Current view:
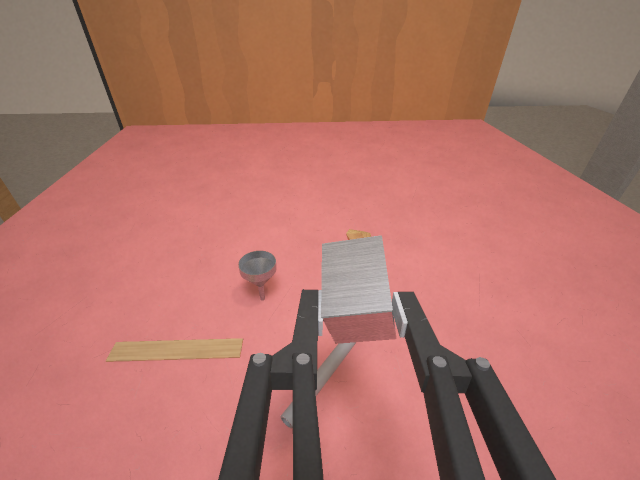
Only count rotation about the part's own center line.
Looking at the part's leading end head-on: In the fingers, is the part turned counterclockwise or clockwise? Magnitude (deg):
15° clockwise
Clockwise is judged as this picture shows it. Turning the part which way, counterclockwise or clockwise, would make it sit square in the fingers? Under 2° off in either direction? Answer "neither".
clockwise
